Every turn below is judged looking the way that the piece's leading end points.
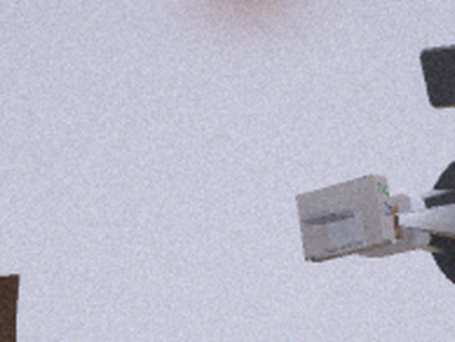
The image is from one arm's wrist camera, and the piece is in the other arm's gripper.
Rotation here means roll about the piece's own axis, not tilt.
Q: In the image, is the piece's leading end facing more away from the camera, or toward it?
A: Toward
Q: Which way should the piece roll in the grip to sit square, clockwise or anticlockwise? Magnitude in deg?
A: Anticlockwise, 13°
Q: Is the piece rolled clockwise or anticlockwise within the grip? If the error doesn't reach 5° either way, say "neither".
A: Clockwise
